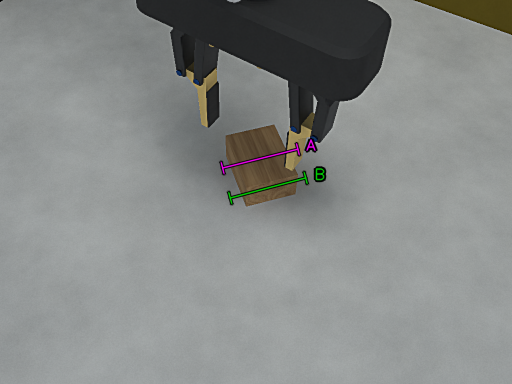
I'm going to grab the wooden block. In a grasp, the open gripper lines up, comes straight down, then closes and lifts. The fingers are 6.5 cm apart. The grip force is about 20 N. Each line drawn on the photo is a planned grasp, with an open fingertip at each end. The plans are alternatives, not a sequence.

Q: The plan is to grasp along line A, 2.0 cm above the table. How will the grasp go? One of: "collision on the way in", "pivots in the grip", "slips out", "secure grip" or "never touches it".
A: secure grip

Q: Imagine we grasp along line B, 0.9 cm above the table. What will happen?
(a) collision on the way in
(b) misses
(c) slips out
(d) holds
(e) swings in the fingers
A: d
